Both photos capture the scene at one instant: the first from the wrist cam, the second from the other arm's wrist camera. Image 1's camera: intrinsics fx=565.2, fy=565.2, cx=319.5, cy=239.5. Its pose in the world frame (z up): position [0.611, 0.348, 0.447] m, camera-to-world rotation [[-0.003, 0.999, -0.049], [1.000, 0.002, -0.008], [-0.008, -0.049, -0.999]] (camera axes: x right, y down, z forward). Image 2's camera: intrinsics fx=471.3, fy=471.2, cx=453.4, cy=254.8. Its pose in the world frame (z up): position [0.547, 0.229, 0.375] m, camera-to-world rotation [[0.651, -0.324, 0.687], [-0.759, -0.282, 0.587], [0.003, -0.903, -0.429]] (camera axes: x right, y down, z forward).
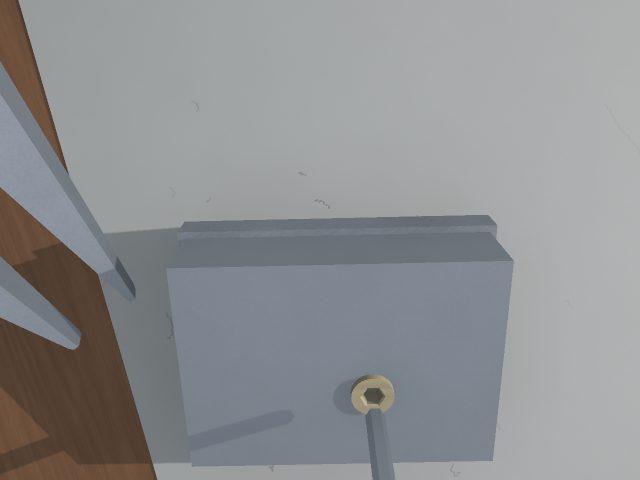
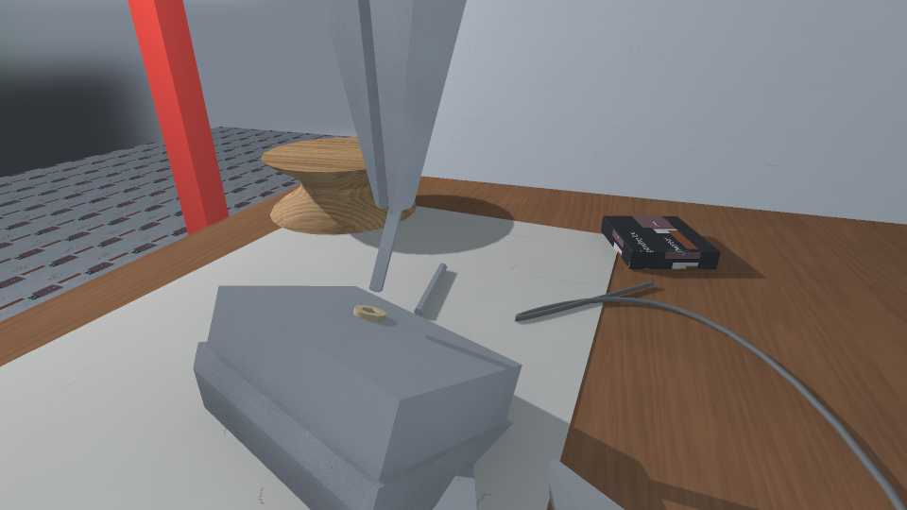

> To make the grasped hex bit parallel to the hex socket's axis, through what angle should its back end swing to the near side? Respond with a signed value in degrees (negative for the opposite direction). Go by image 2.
0
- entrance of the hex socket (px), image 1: (372, 397)
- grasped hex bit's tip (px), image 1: (374, 414)
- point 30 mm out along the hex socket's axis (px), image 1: (383, 468)
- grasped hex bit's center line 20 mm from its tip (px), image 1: (381, 464)
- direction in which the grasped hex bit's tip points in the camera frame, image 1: [0.00, -0.35, 0.94]
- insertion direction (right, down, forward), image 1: [0.00, -0.35, 0.94]
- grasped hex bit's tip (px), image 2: (375, 290)
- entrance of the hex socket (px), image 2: (370, 310)
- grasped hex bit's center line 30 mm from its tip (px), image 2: (393, 219)
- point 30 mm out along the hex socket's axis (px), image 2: (387, 240)
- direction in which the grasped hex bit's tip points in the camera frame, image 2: [-0.26, 0.96, 0.12]
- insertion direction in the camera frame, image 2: [-0.25, 0.96, 0.11]
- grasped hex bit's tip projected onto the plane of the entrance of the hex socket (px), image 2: (370, 310)
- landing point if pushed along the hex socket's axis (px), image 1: (372, 396)
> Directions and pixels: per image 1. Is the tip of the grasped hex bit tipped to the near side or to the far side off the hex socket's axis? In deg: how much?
0°
